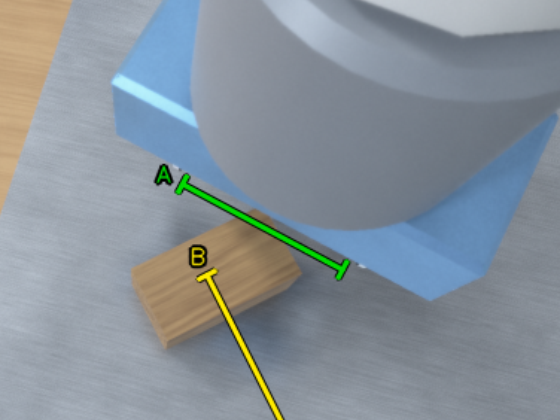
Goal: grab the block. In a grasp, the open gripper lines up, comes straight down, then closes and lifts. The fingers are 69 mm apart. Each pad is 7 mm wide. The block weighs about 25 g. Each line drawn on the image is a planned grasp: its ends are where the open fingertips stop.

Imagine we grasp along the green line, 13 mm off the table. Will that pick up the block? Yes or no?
No
